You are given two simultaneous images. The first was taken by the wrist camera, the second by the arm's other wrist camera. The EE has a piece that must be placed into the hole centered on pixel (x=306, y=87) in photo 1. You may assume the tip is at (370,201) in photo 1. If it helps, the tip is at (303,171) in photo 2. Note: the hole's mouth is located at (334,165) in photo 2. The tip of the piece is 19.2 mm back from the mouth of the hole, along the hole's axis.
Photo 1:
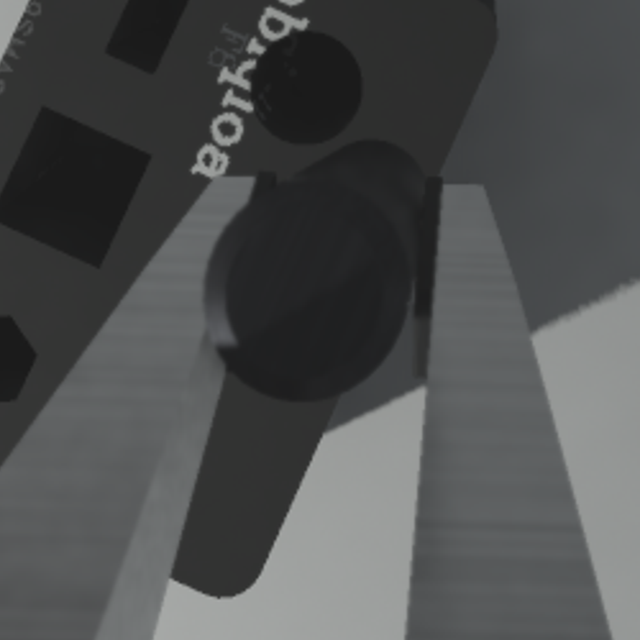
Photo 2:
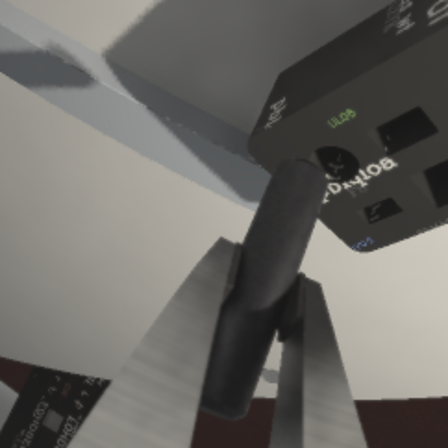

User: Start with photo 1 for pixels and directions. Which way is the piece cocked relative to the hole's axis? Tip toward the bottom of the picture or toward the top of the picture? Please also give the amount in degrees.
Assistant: Down, 11°
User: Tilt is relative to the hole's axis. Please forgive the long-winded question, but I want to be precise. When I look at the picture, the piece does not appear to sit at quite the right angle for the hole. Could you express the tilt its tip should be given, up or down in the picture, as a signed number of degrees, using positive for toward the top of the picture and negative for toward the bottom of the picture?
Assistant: +11°
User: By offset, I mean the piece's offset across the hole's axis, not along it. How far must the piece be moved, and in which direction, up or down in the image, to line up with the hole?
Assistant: 10.7 mm up
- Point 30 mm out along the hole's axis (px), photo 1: (270,139)
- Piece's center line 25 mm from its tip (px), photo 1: (354,223)
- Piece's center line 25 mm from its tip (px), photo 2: (274,247)
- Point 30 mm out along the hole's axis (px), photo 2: (315,236)
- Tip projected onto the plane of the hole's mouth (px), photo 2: (317,128)
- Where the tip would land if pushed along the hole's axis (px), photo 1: (382,161)
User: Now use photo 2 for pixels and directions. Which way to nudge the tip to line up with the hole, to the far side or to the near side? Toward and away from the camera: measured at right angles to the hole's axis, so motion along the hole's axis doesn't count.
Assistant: Far side
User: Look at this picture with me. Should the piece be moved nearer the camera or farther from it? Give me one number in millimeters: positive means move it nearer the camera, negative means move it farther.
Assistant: -13.1 mm
